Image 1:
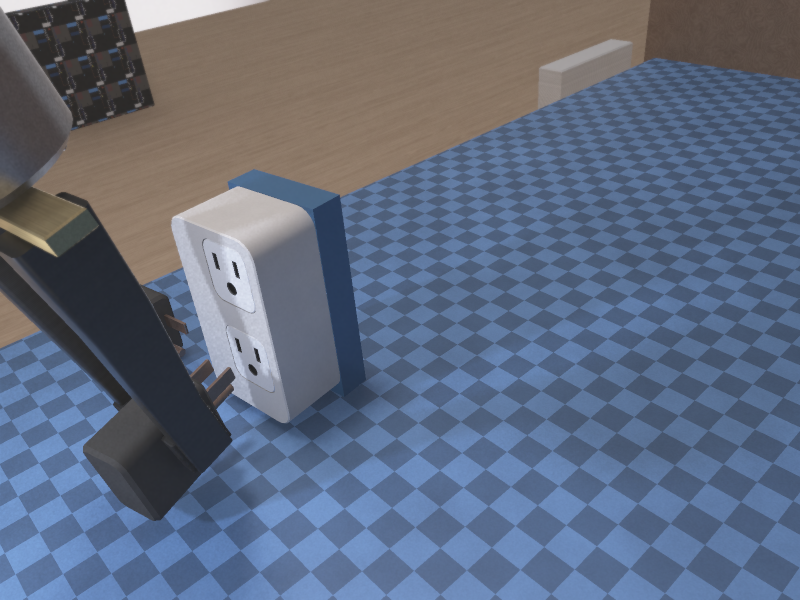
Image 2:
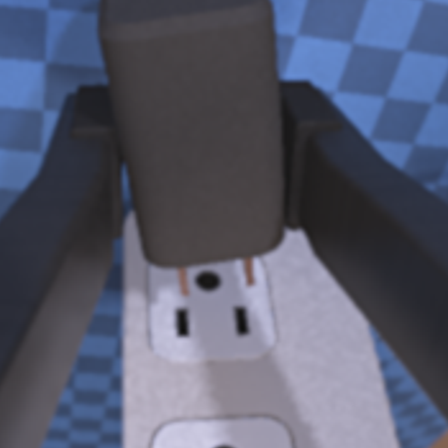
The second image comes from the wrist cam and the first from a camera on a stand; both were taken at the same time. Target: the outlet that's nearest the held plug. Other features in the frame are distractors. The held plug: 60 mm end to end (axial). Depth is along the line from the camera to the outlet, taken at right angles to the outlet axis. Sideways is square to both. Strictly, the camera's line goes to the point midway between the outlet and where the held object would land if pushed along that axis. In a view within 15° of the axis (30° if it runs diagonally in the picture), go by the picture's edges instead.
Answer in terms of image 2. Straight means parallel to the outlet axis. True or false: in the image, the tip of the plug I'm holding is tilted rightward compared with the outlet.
True
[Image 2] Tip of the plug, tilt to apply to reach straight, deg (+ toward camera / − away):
-7°
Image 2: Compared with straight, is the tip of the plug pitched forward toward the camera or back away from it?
The tip is pitched forward toward the camera.
